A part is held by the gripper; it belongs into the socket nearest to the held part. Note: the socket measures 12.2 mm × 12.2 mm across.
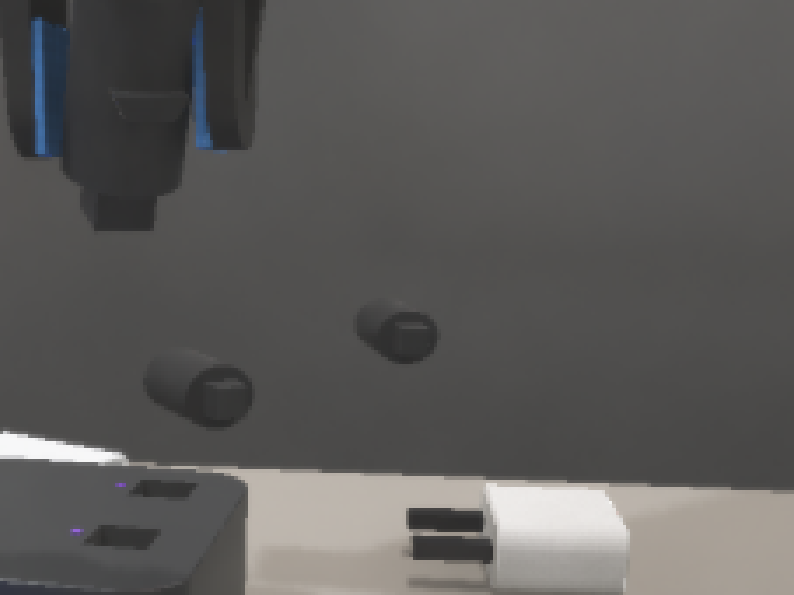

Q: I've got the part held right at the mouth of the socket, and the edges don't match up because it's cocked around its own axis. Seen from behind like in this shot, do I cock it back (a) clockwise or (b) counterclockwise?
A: a
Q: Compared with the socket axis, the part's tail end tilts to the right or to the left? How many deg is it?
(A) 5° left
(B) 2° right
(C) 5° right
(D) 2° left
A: C
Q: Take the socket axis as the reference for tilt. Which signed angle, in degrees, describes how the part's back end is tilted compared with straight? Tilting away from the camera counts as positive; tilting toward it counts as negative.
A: -16°
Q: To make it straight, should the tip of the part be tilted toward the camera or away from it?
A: The tip should be tilted 16° toward the camera.
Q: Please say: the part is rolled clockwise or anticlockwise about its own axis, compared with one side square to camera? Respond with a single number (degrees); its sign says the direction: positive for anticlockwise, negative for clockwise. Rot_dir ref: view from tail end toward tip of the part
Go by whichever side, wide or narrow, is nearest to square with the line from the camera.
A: 17
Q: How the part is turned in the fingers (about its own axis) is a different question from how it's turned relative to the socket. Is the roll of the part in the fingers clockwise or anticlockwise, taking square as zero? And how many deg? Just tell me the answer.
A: anticlockwise, 28°
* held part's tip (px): (116, 219)
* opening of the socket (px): (122, 536)
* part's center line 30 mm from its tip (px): (132, 50)
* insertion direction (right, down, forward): [0.00, 0.96, 0.28]
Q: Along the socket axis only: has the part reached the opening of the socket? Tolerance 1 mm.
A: no
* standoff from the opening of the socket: 57.7 mm
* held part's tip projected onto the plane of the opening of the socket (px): (116, 531)
